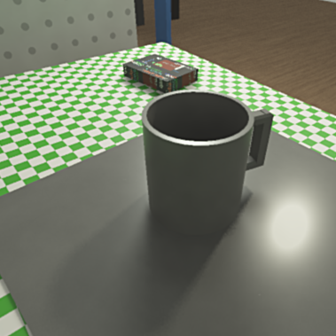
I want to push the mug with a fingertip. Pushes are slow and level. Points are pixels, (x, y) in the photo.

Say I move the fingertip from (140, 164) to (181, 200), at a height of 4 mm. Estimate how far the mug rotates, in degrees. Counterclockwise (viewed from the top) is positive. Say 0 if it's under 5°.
25
